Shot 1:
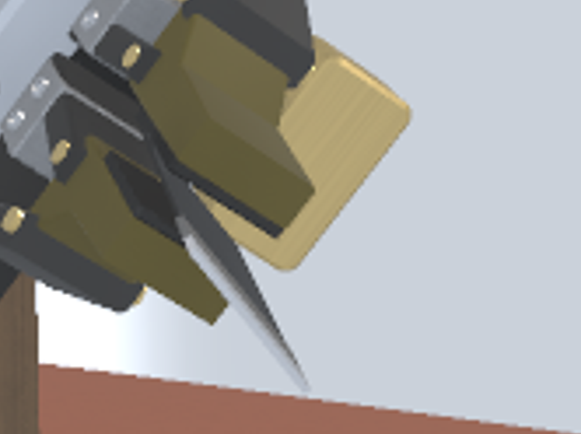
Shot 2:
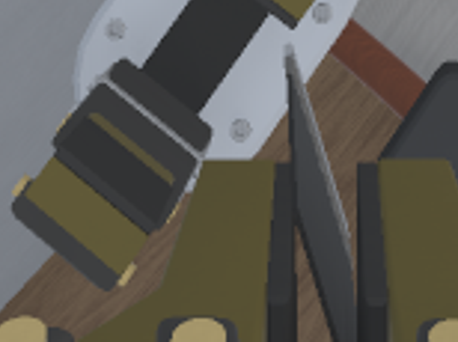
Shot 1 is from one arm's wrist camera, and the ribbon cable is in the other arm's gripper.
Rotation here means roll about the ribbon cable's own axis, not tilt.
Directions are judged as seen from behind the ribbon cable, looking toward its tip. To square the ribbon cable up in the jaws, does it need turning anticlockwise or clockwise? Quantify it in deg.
Clockwise, 17 deg
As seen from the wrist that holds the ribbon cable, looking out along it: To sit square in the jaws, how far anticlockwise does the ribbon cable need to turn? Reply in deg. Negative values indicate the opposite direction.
-17
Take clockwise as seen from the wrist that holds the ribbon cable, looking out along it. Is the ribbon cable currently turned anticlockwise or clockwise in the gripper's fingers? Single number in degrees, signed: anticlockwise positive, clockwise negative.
17
